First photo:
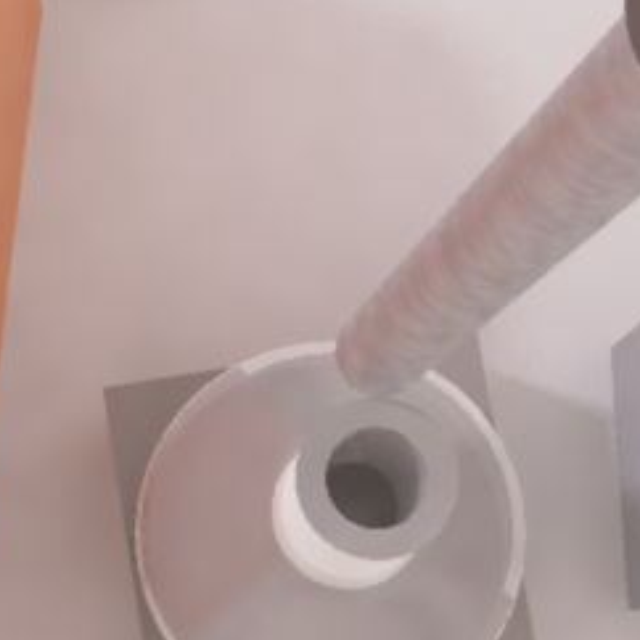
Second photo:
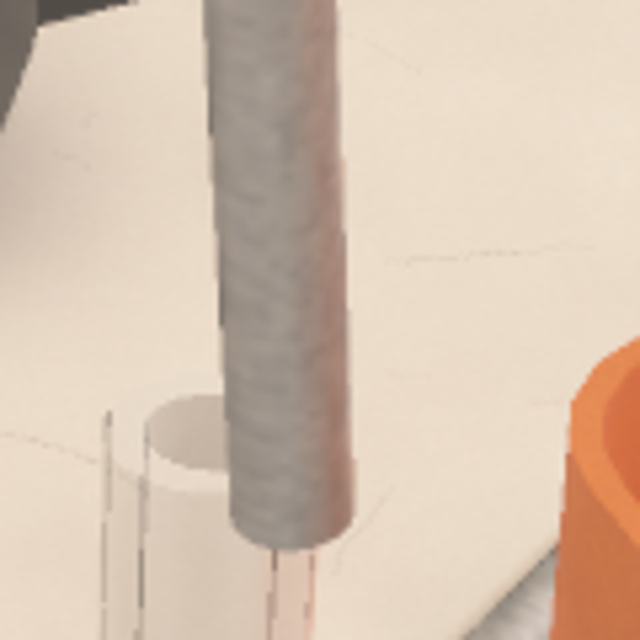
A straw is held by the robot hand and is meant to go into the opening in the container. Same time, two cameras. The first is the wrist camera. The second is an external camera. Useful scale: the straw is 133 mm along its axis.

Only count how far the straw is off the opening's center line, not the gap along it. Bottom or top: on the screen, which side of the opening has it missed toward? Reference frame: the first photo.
top
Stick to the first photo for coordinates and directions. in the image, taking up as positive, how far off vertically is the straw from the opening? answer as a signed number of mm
+11 mm
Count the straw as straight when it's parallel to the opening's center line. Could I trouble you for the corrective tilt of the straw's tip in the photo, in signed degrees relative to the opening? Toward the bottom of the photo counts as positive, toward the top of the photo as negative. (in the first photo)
-2.1°
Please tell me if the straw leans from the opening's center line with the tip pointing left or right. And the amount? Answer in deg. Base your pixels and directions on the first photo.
Left, 6.6 degrees
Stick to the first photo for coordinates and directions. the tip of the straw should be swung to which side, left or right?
right
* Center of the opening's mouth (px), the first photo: [376, 478]
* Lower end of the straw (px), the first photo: [379, 353]
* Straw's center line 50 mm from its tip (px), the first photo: [531, 206]
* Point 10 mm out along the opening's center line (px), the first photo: [386, 466]
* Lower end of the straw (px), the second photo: [292, 511]
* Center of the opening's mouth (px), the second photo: [213, 432]
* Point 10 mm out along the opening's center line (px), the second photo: [219, 297]
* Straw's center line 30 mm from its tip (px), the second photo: [274, 109]
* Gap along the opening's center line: 1 mm
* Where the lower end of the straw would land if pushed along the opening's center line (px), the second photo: [292, 519]
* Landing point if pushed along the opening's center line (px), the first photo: [378, 354]
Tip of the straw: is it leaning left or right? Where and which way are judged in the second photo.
Right.
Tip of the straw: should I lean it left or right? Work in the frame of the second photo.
Left.
